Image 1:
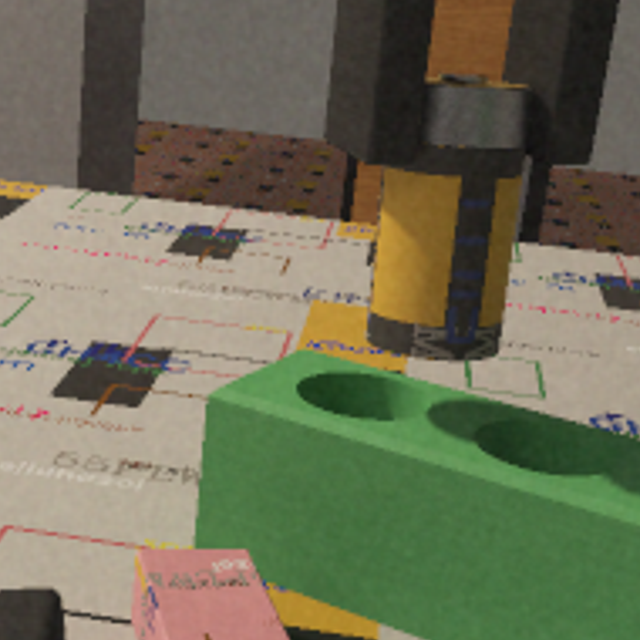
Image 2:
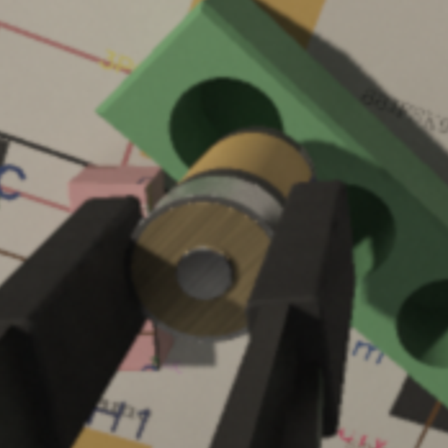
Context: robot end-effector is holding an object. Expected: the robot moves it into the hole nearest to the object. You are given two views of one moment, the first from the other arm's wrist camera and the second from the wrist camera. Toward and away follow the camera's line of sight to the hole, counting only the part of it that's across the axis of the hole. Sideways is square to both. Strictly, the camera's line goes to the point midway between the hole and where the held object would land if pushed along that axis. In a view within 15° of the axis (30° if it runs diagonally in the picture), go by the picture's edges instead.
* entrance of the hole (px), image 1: (363, 395)
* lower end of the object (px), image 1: (431, 345)
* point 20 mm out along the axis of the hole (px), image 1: (376, 300)
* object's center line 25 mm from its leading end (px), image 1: (446, 217)
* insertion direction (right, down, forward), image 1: [-0.08, 0.92, 0.39]
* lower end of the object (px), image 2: (259, 181)
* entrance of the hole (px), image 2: (226, 131)
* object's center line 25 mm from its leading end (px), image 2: (237, 218)
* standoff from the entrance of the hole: 13.3 mm
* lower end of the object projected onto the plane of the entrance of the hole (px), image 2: (268, 161)
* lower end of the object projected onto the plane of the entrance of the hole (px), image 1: (421, 409)

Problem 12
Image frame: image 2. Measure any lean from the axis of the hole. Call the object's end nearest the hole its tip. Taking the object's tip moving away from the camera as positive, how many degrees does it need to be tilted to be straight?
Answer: -4°

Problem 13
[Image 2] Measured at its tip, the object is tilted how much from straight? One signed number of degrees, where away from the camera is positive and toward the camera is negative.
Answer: +4°

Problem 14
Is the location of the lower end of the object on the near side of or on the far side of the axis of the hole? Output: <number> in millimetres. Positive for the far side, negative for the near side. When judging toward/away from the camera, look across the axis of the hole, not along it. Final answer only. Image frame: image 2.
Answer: 1.9

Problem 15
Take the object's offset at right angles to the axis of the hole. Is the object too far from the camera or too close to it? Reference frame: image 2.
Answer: Too far from the camera, by 1.9 mm.
